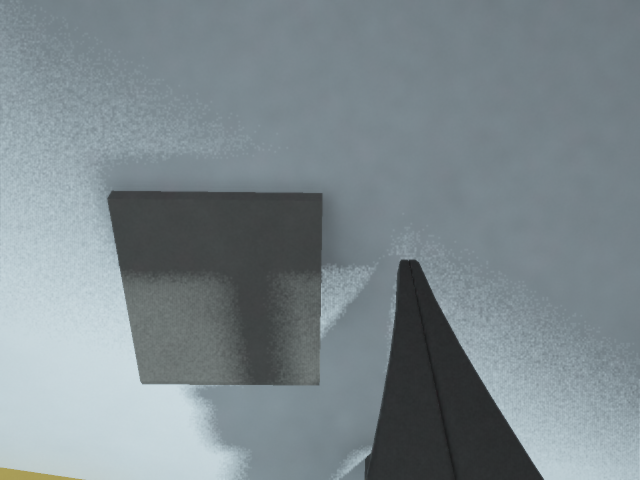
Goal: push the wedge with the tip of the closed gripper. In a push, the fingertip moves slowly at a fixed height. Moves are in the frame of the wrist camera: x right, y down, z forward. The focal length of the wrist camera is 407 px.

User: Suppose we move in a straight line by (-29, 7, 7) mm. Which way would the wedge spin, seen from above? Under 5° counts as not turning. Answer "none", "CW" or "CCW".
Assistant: none

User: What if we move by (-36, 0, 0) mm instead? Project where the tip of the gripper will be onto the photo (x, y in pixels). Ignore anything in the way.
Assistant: (264, 264)

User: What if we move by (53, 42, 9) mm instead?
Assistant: (592, 417)

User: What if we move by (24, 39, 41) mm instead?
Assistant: (449, 369)
